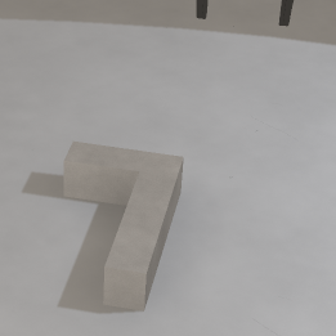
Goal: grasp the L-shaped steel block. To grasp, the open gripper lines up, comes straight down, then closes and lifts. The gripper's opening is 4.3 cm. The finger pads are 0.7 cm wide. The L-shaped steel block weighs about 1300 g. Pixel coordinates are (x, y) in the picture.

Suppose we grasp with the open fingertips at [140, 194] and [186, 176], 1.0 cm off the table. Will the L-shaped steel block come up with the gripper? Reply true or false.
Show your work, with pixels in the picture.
Way in: a finger hits the L-shaped steel block at [143, 173].
Answer: false
